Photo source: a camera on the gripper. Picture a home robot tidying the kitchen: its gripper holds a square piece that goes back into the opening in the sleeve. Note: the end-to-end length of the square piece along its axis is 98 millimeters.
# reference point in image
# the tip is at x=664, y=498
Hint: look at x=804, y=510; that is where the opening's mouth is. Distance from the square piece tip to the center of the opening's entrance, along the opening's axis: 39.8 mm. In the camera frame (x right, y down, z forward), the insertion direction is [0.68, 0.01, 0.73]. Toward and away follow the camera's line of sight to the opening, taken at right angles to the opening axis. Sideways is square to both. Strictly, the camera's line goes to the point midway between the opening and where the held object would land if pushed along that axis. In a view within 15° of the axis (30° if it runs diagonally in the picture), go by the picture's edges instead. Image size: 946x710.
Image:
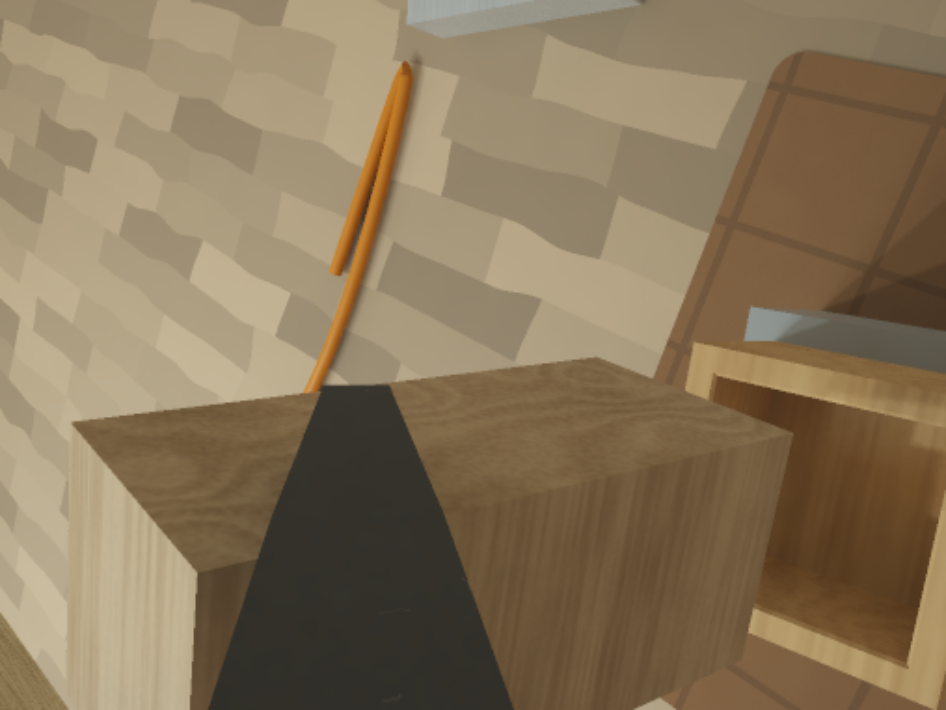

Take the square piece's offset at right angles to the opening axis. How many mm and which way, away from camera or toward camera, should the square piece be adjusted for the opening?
6.9 mm toward the camera.

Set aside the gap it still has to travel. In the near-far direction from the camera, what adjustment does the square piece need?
Move it nearer the camera.

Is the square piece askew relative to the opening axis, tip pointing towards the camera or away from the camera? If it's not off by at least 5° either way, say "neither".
towards

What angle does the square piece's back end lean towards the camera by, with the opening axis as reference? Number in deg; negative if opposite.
-13

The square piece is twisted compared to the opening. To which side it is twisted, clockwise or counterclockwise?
Clockwise

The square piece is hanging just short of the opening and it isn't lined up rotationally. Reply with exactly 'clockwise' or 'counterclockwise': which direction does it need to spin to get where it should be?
counterclockwise
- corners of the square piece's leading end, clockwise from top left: x=596, y=357, x=793, y=433, x=741, y=660, x=564, y=548
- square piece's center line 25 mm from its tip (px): x=564, y=525
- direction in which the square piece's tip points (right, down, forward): [0.83, -0.06, 0.56]
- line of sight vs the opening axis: 20°
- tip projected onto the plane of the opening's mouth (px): x=749, y=472
